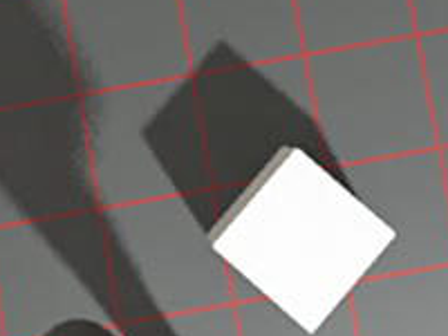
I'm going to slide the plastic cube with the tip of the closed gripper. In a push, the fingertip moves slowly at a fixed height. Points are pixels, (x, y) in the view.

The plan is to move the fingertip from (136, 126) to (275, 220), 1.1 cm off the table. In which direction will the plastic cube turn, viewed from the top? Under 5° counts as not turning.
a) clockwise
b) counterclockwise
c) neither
c
